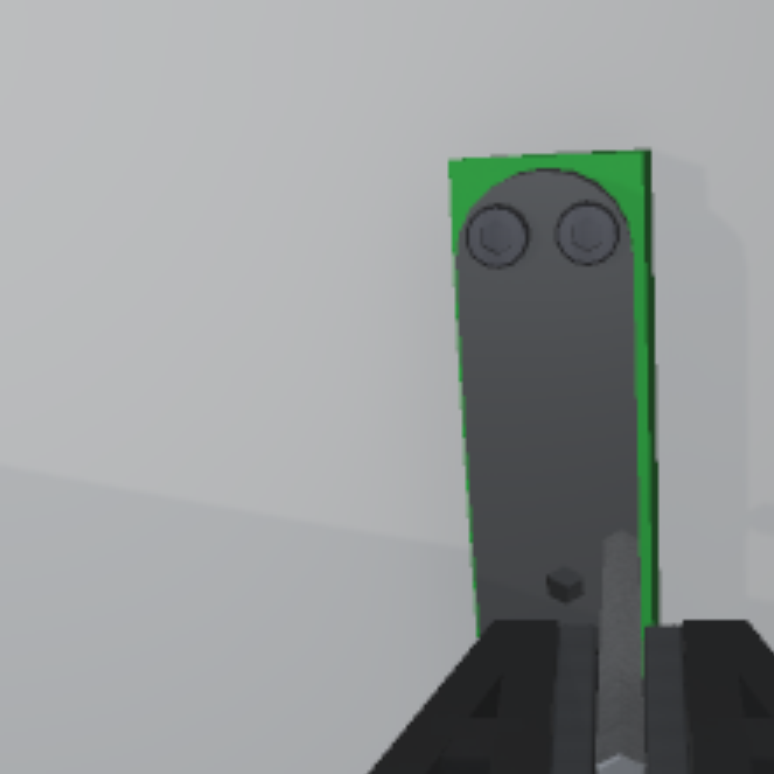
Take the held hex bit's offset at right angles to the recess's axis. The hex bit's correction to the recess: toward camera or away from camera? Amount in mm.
Away from camera, 6 mm.
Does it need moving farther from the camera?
Yes.
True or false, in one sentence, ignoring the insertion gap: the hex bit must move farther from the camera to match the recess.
True, it must move farther from the camera.
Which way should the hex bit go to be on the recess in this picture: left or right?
left
